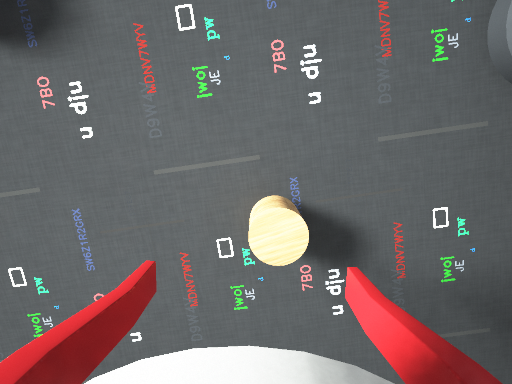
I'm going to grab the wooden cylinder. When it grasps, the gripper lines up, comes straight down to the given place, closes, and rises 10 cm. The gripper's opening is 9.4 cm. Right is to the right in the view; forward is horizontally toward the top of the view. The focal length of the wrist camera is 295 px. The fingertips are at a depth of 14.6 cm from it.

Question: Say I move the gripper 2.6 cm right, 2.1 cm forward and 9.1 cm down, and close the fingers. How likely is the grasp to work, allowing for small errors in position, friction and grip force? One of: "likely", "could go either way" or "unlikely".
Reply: could go either way
